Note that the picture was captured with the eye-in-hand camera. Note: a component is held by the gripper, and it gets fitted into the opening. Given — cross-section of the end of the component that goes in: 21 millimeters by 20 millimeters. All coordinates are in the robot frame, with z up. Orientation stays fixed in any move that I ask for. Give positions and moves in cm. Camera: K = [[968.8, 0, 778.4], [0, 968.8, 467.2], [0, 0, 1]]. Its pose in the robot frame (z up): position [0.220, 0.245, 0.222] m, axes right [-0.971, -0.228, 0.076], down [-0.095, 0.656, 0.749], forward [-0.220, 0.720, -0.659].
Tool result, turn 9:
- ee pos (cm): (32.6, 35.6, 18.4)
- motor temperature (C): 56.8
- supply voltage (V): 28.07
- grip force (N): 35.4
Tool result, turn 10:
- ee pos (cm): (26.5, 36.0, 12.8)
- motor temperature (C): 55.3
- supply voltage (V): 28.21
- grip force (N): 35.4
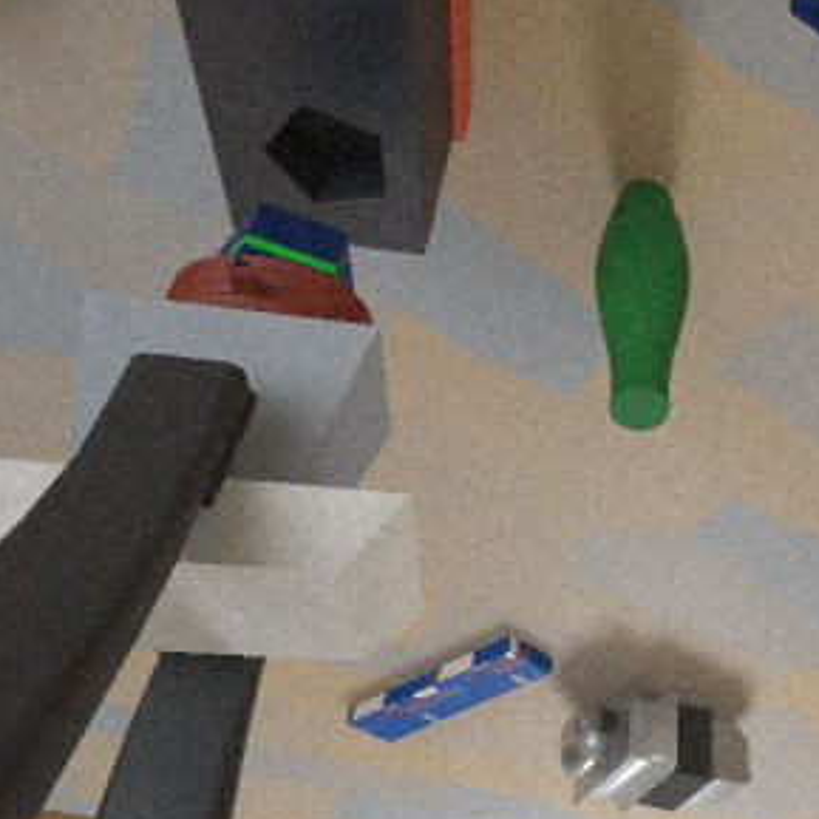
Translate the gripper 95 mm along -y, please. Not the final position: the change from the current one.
(0.0, -9.5, 0.0)

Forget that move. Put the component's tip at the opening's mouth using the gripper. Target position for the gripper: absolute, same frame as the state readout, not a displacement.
(26.5, 35.8, 10.3)

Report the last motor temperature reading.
55.3 C

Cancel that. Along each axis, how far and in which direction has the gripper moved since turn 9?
(-6.1, 0.4, -5.6)
